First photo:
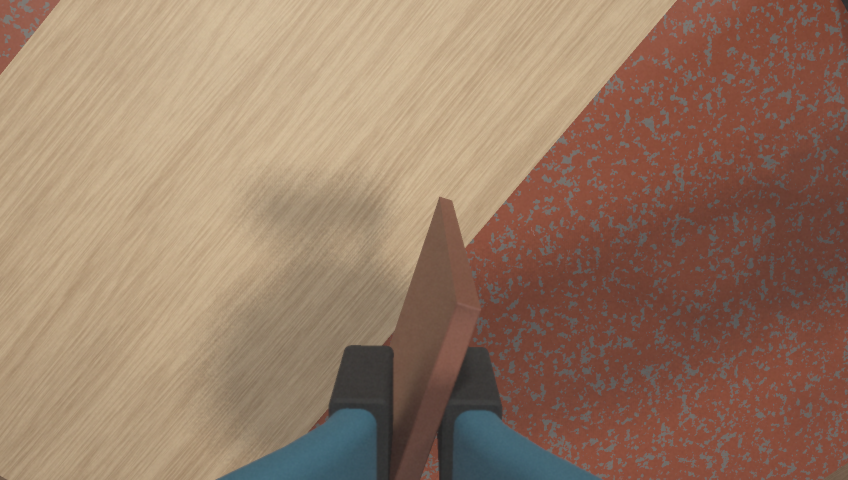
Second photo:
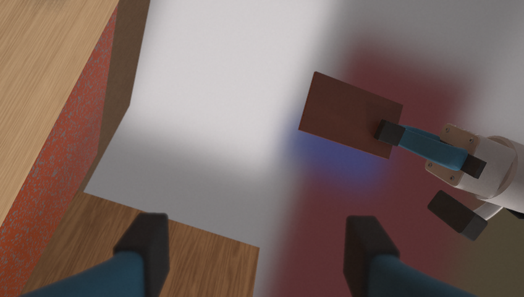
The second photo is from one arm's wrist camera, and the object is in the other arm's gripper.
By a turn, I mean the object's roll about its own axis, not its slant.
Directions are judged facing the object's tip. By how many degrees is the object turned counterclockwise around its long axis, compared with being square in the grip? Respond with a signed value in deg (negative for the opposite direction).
17
